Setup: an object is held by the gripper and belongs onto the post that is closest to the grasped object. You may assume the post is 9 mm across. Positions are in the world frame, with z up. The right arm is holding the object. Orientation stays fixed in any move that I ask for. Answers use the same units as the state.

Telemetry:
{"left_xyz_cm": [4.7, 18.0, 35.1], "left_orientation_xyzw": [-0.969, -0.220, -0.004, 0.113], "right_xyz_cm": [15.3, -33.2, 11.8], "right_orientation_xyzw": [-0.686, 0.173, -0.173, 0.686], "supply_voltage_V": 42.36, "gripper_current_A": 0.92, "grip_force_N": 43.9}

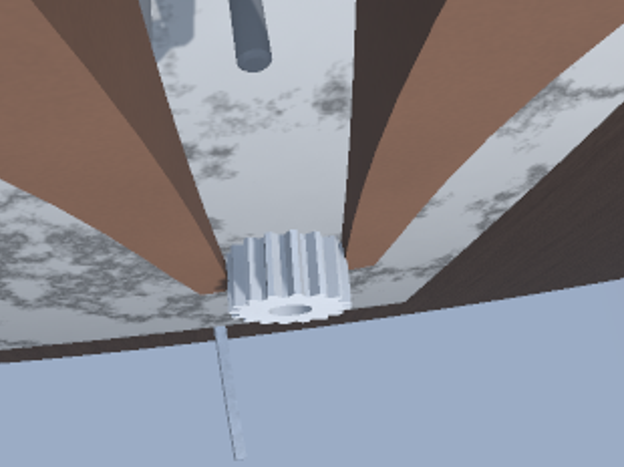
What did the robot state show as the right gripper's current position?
[15.3, -33.2, 11.8]

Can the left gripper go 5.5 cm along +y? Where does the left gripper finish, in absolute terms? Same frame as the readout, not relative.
[4.7, 23.5, 35.1]
